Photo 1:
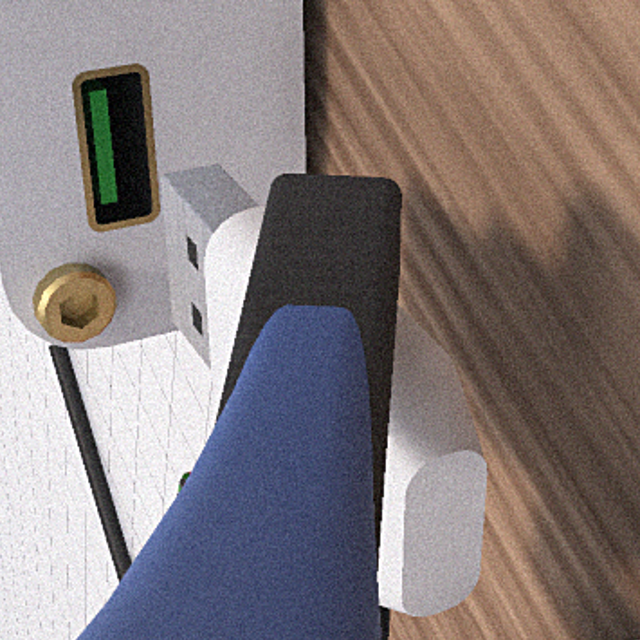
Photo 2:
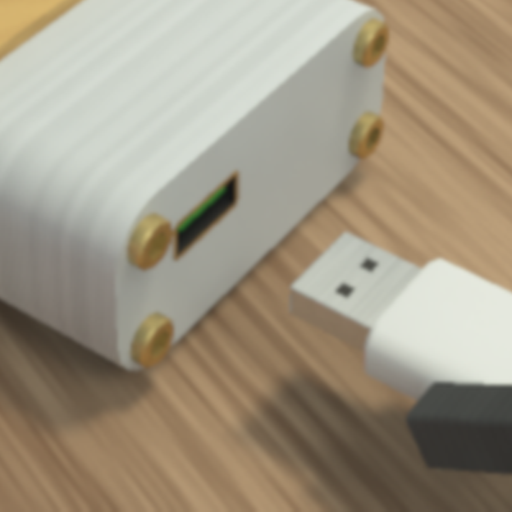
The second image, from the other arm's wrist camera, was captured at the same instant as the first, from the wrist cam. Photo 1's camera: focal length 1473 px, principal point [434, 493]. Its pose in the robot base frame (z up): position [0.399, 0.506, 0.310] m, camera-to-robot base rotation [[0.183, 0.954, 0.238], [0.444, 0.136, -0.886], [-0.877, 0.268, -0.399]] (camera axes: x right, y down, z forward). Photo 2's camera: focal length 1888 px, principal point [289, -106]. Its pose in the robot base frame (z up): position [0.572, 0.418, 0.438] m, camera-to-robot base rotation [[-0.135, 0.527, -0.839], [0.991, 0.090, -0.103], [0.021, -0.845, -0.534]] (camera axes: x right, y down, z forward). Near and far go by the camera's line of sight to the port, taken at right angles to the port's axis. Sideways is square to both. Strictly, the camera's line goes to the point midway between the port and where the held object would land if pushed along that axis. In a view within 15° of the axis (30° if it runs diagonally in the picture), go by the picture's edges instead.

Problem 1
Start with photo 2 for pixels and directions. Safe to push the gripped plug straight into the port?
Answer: Yes. It's lined up and straight, so slide it straight in.
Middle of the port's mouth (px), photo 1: [117, 150]
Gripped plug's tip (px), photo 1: [194, 243]
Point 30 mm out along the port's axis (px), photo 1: [267, 328]
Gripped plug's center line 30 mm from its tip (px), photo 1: [384, 467]
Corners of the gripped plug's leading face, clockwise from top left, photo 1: [159, 173], [219, 161], [227, 308], [171, 322]
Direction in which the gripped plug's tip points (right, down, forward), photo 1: [-0.48, -0.55, 0.68]
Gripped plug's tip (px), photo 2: [316, 271]
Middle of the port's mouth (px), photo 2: [206, 215]
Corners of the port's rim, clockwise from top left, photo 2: [175, 227], [236, 173], [235, 202], [176, 257]
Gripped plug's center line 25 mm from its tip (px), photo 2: [497, 362]
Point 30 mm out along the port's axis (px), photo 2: [411, 317]
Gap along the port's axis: 16.7 mm
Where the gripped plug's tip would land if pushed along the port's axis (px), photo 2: [205, 216]
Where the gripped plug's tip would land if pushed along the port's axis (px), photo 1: [118, 152]
